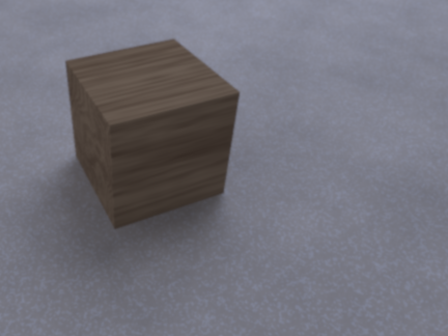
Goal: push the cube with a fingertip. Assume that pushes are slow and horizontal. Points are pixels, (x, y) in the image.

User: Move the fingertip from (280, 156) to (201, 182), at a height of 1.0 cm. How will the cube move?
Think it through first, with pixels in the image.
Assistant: In the image, it goes mostly left.
The center of mass is at (146, 128). Projected to the push's height, it's at (145, 157).
The push's line passes below the center of mass.
Pushing left, below the center of mass, turns it clockwise.
Answer: It slides, and turns clockwise by about 25° (seen from above).
